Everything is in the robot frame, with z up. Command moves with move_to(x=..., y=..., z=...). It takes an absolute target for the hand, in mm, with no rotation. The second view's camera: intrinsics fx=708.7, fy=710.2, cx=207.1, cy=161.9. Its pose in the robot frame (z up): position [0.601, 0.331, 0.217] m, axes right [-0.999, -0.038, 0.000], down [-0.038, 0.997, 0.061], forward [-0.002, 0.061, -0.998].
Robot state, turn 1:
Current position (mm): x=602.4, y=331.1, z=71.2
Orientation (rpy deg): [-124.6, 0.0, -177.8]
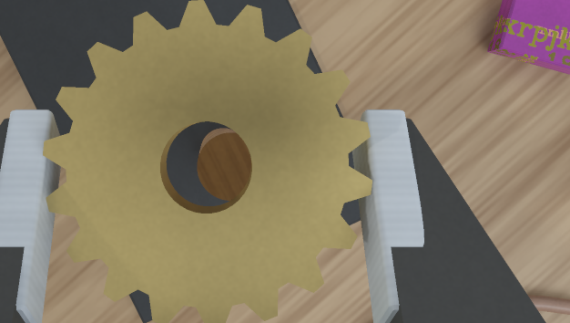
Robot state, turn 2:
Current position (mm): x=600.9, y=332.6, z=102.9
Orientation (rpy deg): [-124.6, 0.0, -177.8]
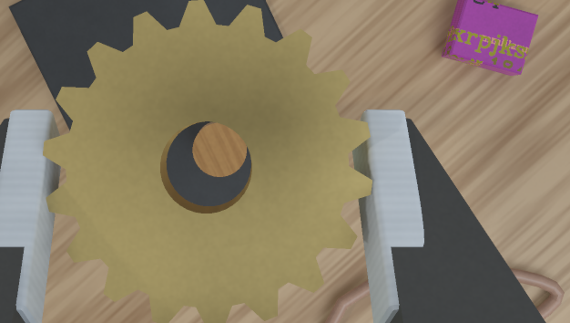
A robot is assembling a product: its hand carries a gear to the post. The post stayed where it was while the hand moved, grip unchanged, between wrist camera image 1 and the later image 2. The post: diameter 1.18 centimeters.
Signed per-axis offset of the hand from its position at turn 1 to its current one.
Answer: x=-1.5, y=1.5, z=31.7
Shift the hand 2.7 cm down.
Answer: move_to(x=600.9, y=332.6, z=75.9)
